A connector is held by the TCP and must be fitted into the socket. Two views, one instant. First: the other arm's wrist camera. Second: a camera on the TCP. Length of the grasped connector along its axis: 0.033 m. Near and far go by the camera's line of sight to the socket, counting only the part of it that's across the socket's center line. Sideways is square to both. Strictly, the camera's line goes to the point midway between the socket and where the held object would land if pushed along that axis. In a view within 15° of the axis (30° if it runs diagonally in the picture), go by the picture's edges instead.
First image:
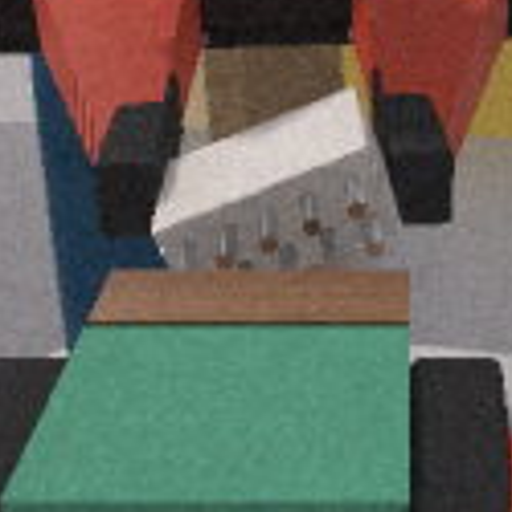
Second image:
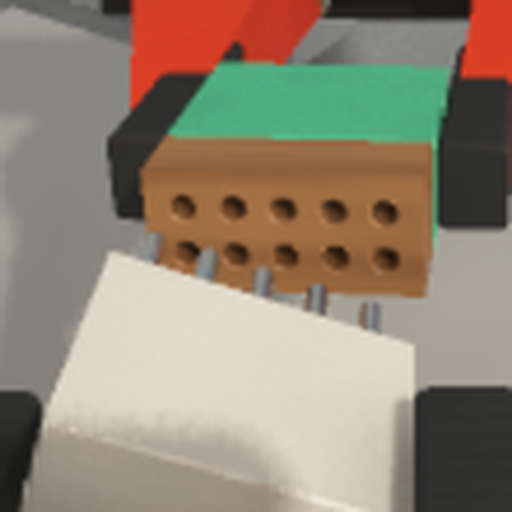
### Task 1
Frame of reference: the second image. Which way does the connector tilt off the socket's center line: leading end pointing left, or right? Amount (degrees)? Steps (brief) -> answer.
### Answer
Leading end at (255, 299)
30 mm back along its center line: (216, 509)
If it were straight, that would be at (171, 496)
The difference has a component of 47.3 px right
At about 14.08 px/mm, that's 47.3 / 14.08 = 3.4 mm
Its back end leans asin(3.4 / 30) = 7° that way, so its leading end points left
=> left, 7 deg
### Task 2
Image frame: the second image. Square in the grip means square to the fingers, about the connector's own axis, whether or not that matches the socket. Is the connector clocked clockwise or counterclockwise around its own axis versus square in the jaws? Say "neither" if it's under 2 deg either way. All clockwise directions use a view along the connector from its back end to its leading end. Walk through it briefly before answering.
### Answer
Across its leading end, its midline runs from (137, 262) to (371, 335)
Square in the fingers, that would run from (134, 300) to (378, 298)
So it's rolled about 21° clockwise
=> clockwise
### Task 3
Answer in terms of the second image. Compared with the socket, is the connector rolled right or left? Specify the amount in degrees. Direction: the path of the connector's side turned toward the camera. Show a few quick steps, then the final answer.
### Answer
Across its leading end, its midline runs from (137, 262) to (371, 335)
Matched to the socket, that would run from (134, 301) to (378, 297)
So it's rolled about 21° right
=> right, 21 deg
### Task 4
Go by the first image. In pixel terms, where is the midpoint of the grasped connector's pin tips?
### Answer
(278, 264)
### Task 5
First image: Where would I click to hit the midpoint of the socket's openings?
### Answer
(264, 329)
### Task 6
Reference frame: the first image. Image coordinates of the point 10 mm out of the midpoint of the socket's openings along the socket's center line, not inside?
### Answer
(274, 281)
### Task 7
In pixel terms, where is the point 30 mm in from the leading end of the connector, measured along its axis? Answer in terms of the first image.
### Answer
(277, 168)
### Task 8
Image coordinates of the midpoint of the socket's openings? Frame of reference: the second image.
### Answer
(284, 234)
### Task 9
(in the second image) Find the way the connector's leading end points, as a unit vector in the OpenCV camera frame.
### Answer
[0.02, -0.49, 0.87]
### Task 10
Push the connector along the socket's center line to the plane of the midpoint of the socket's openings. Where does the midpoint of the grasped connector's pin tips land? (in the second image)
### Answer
(283, 234)
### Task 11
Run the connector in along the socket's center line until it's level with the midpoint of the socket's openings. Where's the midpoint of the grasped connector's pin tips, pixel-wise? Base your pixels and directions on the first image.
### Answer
(264, 329)
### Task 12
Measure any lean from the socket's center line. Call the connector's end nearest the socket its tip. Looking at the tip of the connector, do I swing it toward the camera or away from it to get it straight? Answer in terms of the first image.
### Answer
Away
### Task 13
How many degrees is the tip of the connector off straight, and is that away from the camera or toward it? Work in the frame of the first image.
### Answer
4°, toward the camera
